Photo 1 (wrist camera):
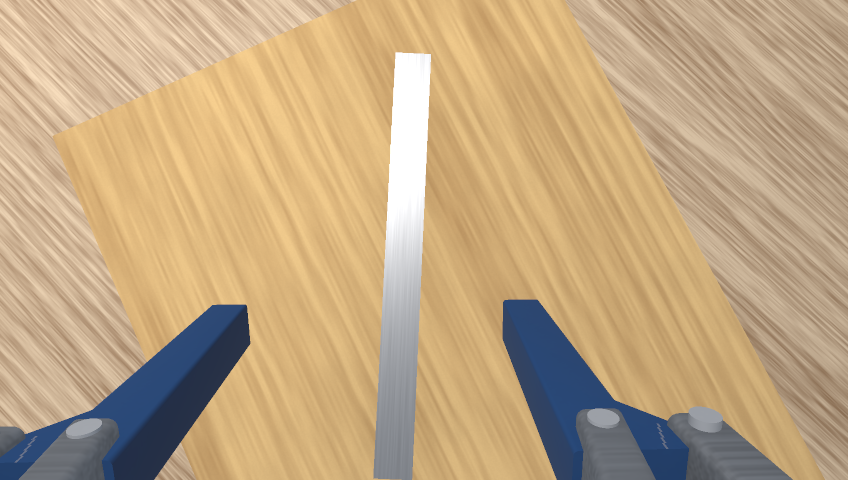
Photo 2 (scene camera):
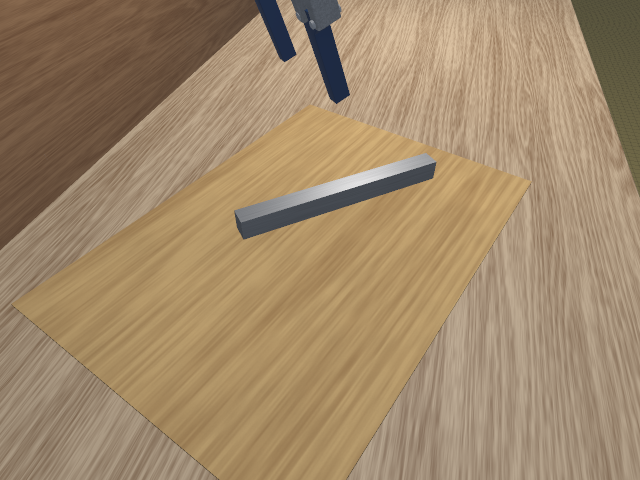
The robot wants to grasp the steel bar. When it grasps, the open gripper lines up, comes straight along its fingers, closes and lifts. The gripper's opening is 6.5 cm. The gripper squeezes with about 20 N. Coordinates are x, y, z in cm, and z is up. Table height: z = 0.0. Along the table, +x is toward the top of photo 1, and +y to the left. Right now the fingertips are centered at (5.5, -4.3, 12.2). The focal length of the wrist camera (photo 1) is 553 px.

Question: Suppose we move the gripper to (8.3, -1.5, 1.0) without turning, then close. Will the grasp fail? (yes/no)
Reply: yes
